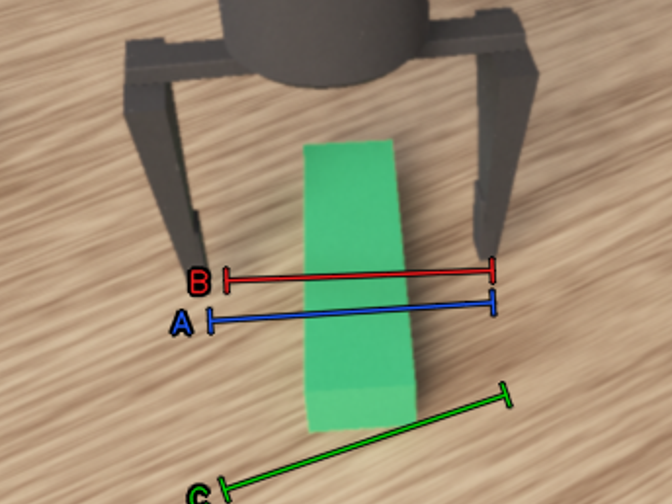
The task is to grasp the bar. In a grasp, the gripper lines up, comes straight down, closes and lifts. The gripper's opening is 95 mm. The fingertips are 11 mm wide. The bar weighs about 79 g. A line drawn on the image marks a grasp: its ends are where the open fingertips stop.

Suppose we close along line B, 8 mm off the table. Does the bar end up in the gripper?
Yes.
